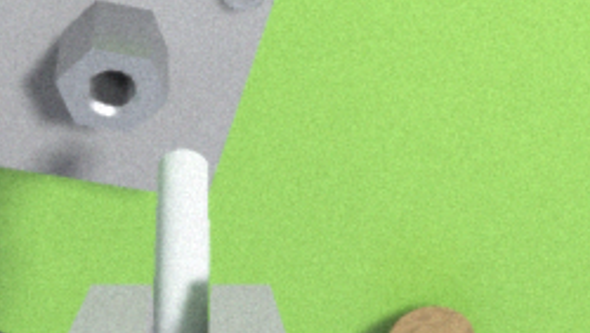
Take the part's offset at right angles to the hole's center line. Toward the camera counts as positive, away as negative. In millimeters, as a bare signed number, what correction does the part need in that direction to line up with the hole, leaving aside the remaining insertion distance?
-4.2
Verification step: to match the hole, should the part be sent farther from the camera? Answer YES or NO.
YES
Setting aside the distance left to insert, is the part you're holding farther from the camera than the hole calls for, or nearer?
Nearer
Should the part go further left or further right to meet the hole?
left
